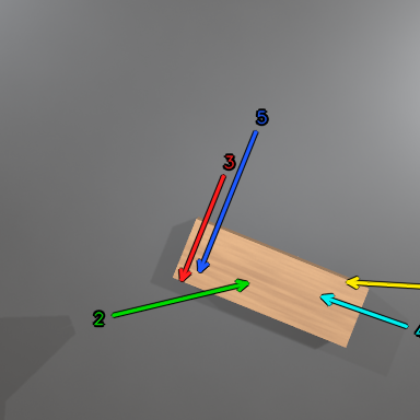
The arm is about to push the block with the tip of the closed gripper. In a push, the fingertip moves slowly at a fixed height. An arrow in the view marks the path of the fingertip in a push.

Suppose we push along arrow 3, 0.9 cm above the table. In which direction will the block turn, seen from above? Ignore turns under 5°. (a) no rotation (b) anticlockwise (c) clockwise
b

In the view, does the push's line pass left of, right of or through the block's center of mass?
Left of it

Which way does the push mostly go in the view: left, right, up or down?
down

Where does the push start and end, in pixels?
From (223, 176) to (181, 279)
